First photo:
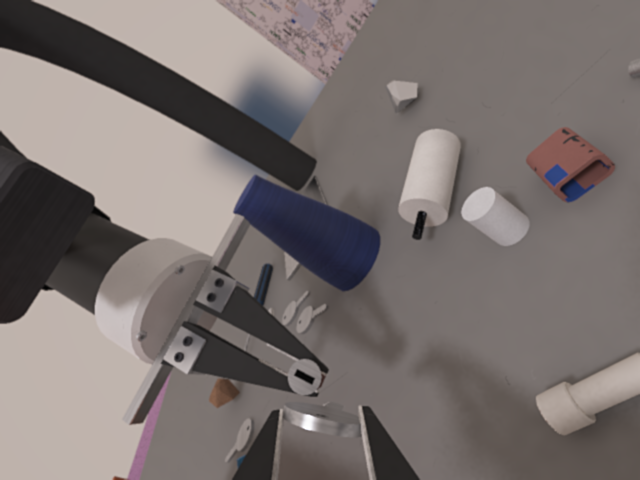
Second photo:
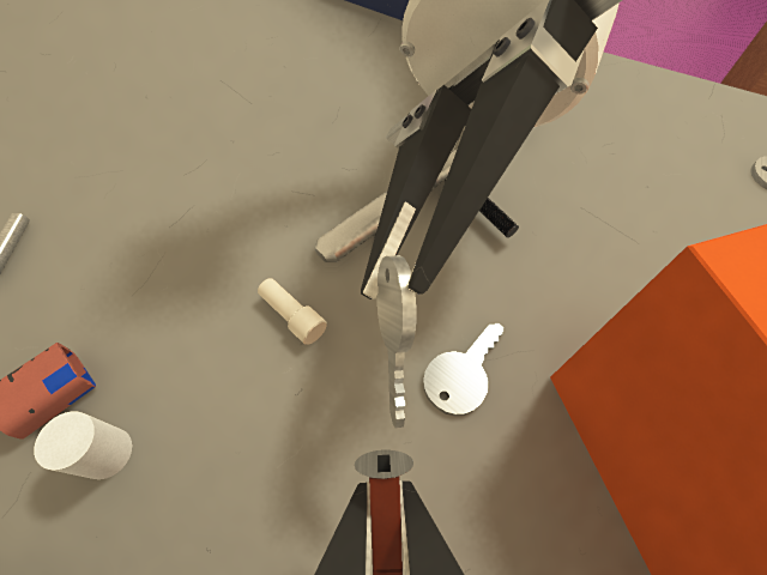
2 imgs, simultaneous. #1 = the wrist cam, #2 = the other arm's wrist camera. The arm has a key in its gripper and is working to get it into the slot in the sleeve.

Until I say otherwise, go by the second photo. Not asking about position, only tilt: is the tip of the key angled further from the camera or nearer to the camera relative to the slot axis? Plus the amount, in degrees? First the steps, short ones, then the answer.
Tip at (398, 425)
30 mm back along its center line: (394, 316)
If it were straight, that would be at (394, 316)
The difference has a component of 0.3 px nearer to the camera
At about 0.54 px/mm, that's 0.3 / 0.54 = 0.6 mm
Its back end leans asin(0.6 / 30) = 1° that way, so its tip points further from the camera
=> Further, 1°
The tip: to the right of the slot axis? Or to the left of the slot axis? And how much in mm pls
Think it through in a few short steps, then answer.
Tip at (398, 425), slot at (384, 463)
Gap along the axis ≈ 2.6 mm
Pushed straight in, it lands at (398, 435)
Its miss has a component of 15.4 px to the right
Scale that way ≈ 3.95 px/mm
Offset = 15.4 / 3.95 = 3.9 mm
=> Right, 3.9 mm
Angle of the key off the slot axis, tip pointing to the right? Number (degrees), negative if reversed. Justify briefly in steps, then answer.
Tip at (398, 425)
30 mm back along its center line: (394, 316)
If it were straight, that would be at (394, 316)
The difference has a component of 0.0 px to the right
At about 3.77 px/mm, that's 0.0 / 3.77 = 0.0 mm
Its back end leans asin(0.0 / 30) = 0° that way
=> 0
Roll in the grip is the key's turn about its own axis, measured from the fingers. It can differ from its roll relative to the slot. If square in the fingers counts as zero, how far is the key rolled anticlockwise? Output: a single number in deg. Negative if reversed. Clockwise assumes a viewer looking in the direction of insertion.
-14
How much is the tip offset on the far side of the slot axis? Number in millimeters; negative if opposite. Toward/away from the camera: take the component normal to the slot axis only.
15.8
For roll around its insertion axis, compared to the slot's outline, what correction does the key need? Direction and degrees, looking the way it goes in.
Clockwise 14°
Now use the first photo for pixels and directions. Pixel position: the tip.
(334, 405)
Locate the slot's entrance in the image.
(304, 376)
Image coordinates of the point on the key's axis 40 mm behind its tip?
(321, 421)
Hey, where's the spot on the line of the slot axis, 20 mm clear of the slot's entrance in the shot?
(295, 379)
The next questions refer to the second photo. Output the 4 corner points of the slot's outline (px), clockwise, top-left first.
(377, 455), (389, 454), (390, 472), (377, 472)
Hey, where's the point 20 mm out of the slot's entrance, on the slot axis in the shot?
(381, 380)
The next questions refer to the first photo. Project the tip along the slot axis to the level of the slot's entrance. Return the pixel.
(334, 405)
